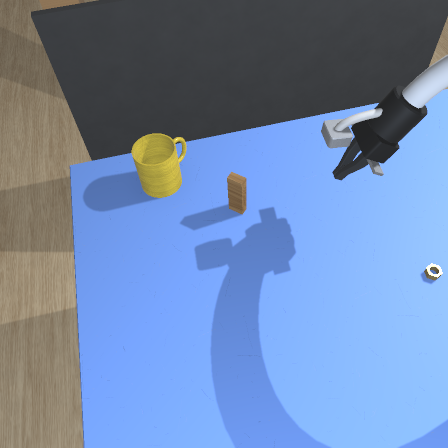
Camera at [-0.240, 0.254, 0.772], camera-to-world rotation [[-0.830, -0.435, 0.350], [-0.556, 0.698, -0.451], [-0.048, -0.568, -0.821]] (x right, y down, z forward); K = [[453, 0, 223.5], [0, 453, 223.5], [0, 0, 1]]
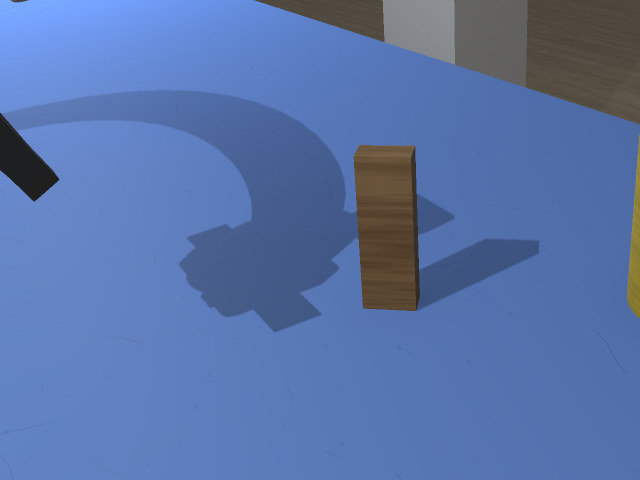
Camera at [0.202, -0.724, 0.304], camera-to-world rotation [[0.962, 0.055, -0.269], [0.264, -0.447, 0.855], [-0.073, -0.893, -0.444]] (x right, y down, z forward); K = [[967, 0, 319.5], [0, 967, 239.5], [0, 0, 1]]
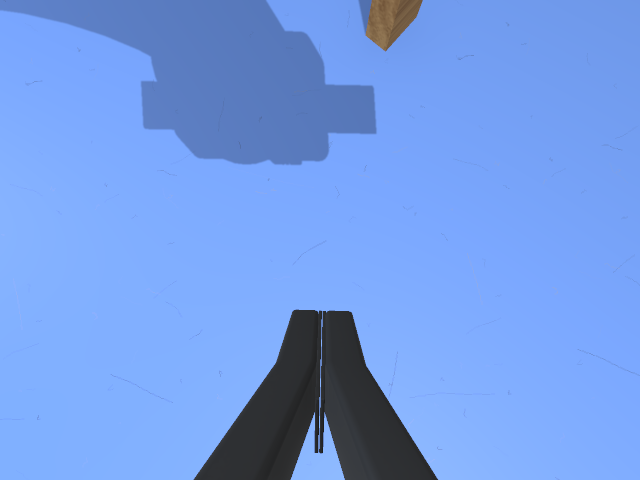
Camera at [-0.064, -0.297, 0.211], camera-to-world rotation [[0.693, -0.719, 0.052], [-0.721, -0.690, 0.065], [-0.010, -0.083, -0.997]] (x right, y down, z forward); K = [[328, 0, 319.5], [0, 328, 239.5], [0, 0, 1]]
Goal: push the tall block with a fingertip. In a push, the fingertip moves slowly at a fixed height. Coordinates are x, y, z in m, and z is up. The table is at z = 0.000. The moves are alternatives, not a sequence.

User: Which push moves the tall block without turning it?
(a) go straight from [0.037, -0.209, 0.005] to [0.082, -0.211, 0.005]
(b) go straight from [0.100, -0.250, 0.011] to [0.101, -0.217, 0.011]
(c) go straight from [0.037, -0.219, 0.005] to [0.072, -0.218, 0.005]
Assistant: (c)
